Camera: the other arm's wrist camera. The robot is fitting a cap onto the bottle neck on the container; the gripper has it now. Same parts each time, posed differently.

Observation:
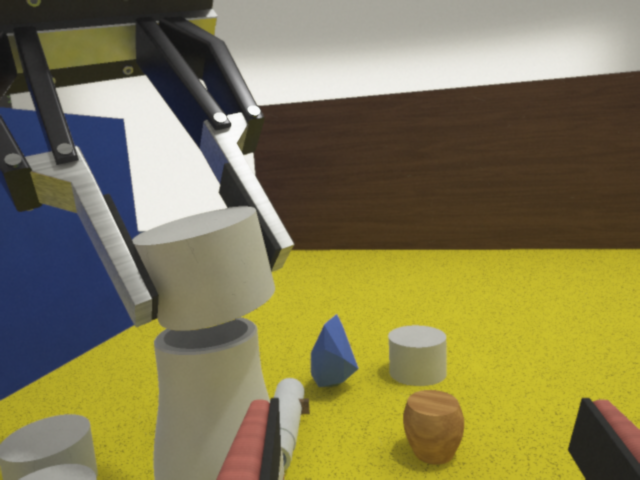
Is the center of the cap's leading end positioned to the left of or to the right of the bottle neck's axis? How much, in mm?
5.0 mm right

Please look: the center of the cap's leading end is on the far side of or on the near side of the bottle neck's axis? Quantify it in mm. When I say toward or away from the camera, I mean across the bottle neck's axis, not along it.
2.8 mm to the near side

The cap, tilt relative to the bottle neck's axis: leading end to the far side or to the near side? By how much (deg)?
3° to the far side

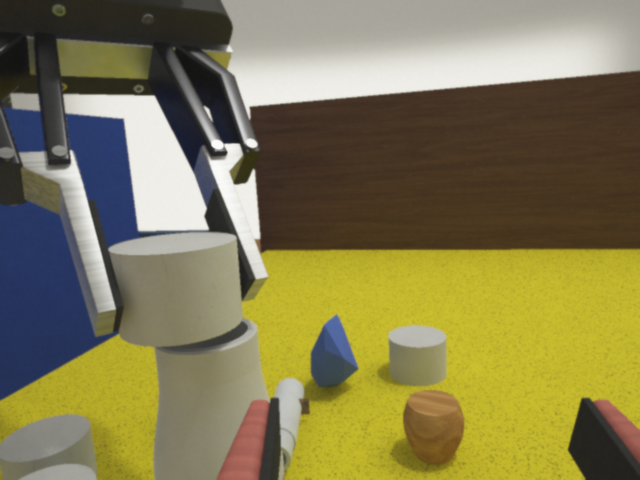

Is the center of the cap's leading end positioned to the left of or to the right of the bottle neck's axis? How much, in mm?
7.6 mm left

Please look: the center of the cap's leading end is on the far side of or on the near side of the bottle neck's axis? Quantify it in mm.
2.0 mm to the near side

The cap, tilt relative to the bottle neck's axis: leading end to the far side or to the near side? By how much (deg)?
0°

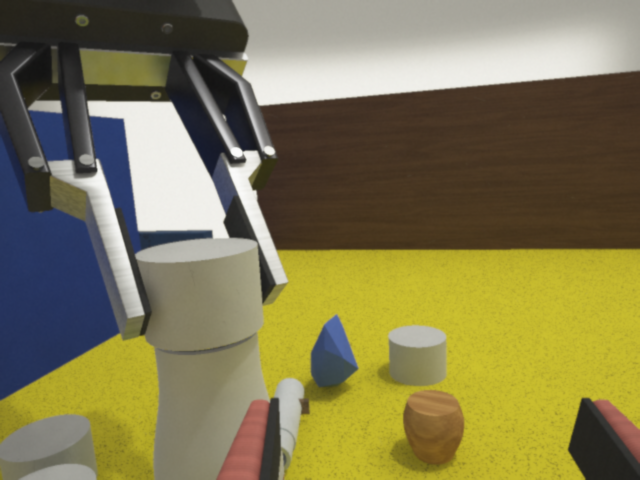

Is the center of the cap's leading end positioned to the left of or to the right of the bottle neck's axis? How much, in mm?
0.0 mm

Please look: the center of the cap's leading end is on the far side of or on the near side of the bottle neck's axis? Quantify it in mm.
0.0 mm

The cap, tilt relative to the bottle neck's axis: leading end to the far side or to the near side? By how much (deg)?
0°

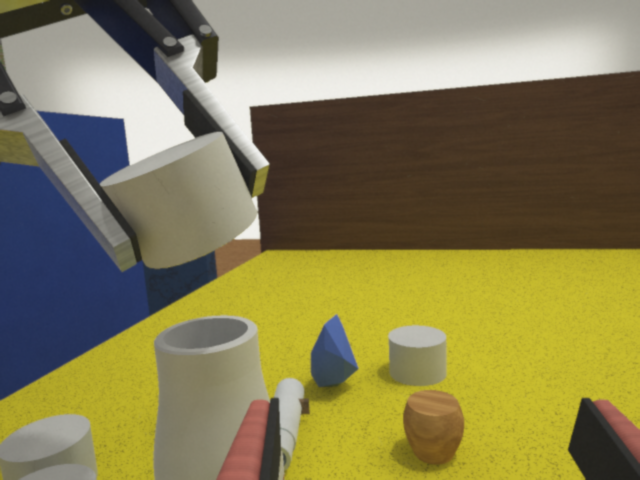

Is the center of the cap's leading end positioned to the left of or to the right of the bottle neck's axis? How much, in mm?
1.9 mm right

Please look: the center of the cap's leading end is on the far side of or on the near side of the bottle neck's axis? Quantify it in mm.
2.3 mm to the near side

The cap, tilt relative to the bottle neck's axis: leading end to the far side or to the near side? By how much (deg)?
8° to the far side

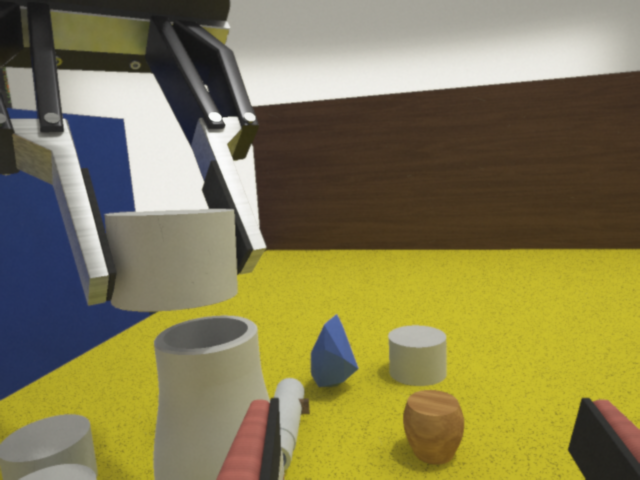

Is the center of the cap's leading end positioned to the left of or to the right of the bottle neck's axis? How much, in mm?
8.7 mm left

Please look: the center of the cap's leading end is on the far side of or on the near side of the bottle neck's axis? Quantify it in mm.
2.8 mm to the near side

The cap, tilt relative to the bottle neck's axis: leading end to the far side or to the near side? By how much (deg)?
4° to the near side

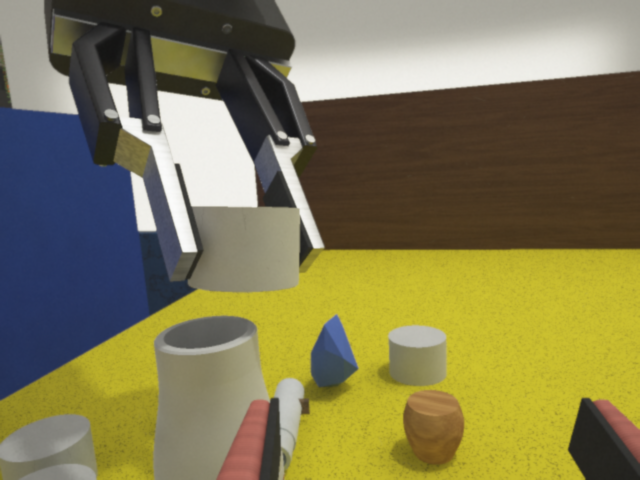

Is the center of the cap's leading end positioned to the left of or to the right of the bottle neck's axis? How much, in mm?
15.4 mm right

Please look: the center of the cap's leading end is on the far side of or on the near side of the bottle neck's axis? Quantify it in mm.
9.6 mm to the far side

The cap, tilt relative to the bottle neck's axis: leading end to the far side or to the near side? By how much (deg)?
6° to the near side
